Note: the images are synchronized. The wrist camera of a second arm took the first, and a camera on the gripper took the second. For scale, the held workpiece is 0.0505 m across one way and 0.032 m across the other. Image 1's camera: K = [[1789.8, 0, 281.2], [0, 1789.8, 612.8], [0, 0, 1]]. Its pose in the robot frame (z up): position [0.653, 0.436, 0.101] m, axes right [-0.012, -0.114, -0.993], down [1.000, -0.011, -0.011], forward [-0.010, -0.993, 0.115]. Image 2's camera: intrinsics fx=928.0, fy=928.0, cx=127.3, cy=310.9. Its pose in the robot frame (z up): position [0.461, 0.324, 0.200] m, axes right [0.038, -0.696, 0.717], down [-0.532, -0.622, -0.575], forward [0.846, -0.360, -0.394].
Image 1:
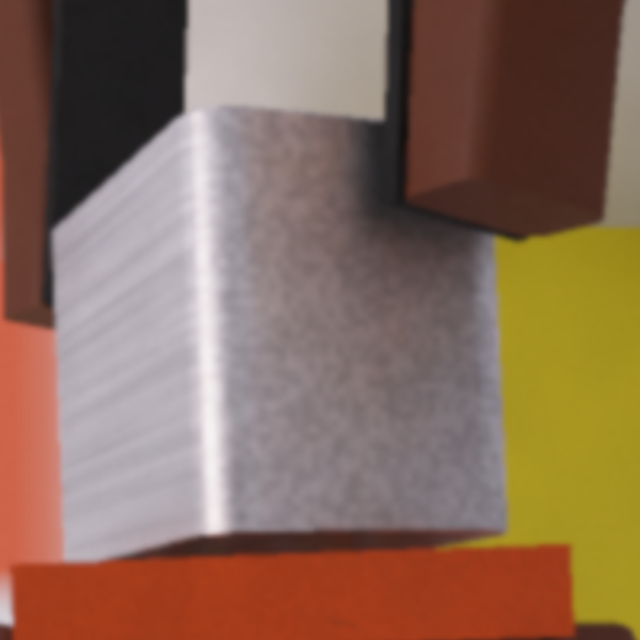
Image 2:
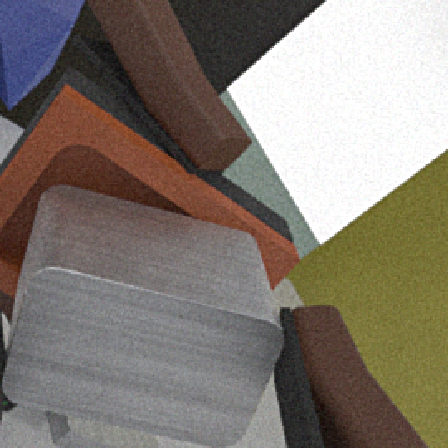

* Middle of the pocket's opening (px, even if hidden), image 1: [272, 570]
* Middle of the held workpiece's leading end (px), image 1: [269, 555]
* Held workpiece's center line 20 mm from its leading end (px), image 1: [261, 363]
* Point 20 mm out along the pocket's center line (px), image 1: [265, 375]
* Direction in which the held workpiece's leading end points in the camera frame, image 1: [0.04, 1.00, -0.04]
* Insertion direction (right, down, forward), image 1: [0.04, 1.00, -0.02]
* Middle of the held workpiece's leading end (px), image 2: [136, 269]
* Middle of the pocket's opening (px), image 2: [124, 259]
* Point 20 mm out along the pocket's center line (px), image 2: [124, 302]
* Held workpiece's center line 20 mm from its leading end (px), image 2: [138, 314]
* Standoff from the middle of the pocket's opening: 1.7 mm
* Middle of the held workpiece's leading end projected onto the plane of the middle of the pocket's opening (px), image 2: [136, 266]
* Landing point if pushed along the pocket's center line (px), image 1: [270, 571]

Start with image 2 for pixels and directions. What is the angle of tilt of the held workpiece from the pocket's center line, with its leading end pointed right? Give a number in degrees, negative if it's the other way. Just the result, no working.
-1

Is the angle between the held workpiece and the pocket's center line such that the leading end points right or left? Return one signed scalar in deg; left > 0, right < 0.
1

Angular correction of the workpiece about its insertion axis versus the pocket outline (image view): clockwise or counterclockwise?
clockwise

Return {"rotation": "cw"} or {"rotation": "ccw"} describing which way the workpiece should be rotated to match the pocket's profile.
{"rotation": "cw"}

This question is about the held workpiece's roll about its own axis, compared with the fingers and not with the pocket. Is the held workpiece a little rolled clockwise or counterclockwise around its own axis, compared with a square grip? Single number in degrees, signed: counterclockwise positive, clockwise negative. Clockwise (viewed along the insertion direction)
-17

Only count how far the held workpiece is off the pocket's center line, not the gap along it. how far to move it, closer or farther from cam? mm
closer, 1.9 mm

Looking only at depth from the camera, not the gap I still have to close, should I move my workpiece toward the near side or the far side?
Toward the near side.

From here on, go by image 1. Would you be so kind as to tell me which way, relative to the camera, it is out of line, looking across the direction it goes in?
Away from the camera
